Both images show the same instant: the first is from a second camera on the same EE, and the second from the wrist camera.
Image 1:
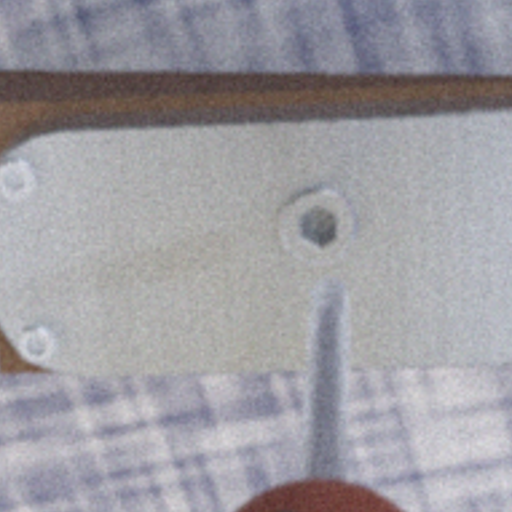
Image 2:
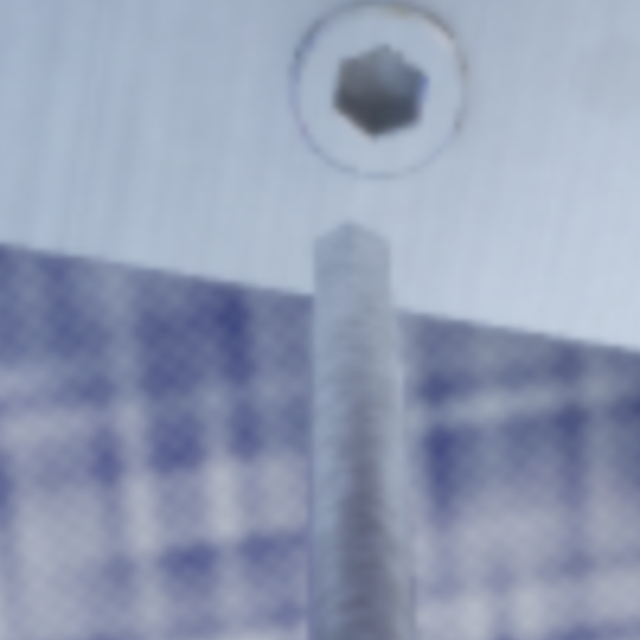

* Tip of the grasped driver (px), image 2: (350, 260)
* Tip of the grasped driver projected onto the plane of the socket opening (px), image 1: (332, 222)
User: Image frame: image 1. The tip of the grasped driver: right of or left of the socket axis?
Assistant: Right
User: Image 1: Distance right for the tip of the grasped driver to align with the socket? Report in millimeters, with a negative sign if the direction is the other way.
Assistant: -2
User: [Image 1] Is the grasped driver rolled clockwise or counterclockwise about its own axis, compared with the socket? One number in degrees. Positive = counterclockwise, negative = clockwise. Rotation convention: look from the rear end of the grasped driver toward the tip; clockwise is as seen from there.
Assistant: 10
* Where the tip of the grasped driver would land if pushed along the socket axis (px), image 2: (345, 100)
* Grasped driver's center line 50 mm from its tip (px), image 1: (322, 495)
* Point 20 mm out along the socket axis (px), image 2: (386, 220)
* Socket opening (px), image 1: (318, 227)
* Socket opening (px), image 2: (379, 95)
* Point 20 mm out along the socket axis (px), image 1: (314, 283)
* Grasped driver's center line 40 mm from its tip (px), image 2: (362, 608)
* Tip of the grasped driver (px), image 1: (330, 292)
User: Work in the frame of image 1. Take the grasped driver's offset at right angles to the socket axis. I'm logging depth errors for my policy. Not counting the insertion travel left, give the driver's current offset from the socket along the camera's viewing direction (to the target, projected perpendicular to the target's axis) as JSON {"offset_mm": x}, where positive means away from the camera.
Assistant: {"offset_mm": -1}
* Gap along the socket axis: 25 mm
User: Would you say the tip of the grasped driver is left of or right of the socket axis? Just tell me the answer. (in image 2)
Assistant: Left
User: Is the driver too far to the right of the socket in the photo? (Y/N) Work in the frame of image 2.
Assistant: N
